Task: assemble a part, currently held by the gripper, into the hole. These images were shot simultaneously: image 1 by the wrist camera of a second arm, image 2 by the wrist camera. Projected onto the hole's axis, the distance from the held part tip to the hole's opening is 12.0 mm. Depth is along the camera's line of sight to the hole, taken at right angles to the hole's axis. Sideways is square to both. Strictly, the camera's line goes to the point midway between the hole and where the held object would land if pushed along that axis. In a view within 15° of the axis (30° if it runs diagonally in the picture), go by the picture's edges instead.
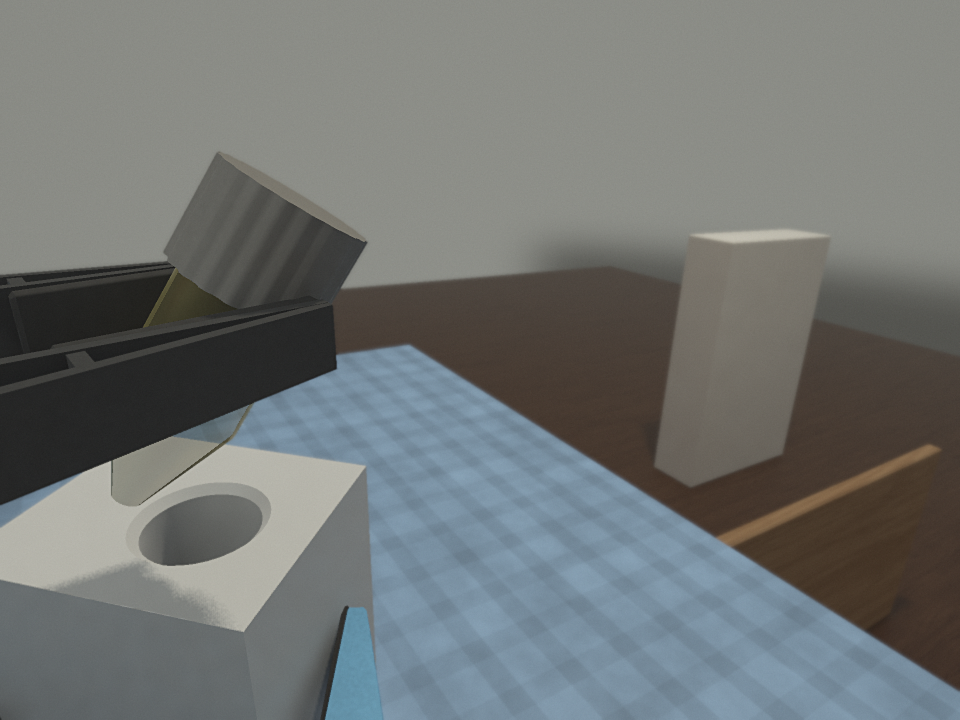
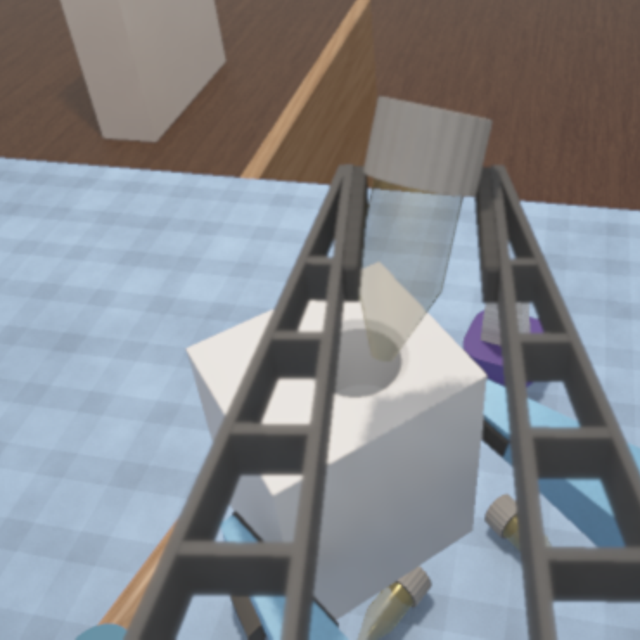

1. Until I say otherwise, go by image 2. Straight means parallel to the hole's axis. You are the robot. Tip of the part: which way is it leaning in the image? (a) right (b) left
b
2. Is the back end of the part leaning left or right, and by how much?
Right, 15°
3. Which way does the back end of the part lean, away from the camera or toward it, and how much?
Away from the camera, 30 degrees.
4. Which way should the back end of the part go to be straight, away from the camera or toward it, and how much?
Toward the camera, 30 degrees.
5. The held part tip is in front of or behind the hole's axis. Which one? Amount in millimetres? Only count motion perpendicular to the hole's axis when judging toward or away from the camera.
in front, 11 mm
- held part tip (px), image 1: [127, 496]
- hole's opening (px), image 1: [201, 519]
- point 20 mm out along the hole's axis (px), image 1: [181, 406]
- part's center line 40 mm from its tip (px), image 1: [273, 238]
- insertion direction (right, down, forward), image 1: [-0.03, 0.92, 0.38]
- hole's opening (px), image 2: [357, 357]
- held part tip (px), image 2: [382, 357]
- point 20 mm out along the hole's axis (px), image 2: [352, 286]
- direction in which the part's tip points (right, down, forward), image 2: [-0.21, 0.97, 0.16]
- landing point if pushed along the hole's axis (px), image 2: [383, 398]
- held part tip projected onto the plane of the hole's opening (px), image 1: [143, 568]
